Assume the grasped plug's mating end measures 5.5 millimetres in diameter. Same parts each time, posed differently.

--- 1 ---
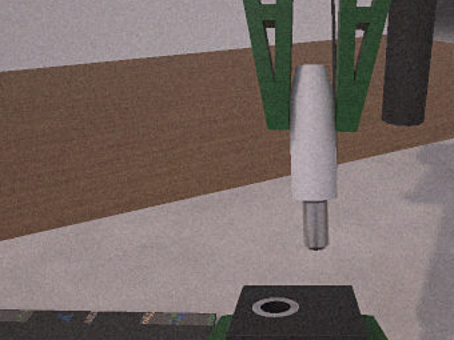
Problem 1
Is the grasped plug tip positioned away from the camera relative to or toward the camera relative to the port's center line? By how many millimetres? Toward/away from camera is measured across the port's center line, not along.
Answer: away, 5.7 mm

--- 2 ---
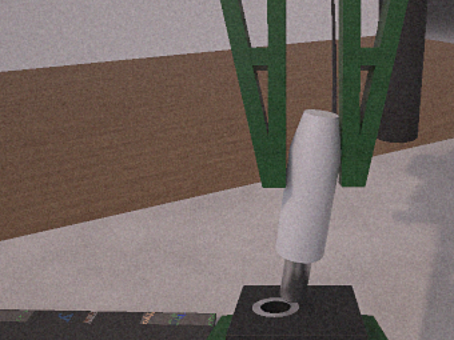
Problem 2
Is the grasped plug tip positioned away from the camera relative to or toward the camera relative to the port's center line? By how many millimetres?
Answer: away, 0.5 mm

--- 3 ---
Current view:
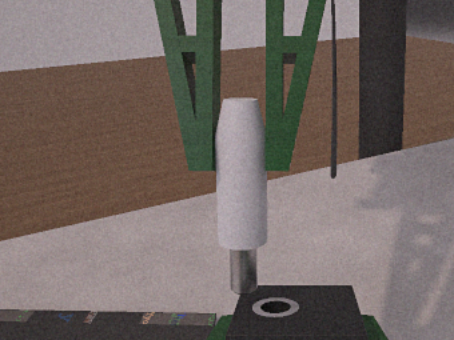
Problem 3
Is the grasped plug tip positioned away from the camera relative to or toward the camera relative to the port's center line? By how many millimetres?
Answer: away, 0.7 mm

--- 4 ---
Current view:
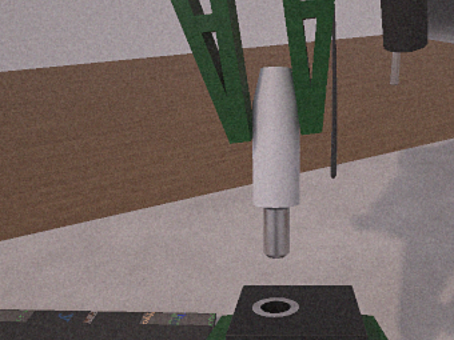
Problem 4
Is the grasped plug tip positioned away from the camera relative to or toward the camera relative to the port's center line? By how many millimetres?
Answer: away, 2.8 mm

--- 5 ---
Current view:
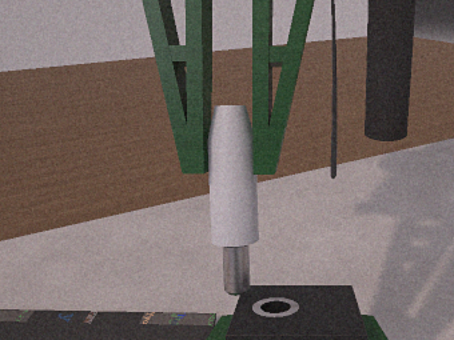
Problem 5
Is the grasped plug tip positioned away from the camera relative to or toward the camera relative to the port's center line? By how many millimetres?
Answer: away, 3.3 mm

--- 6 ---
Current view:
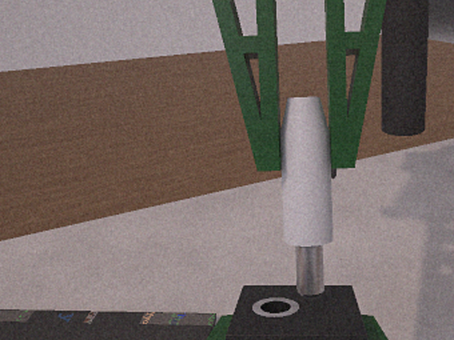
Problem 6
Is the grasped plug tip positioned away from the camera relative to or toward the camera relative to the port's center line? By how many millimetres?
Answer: toward, 2.1 mm
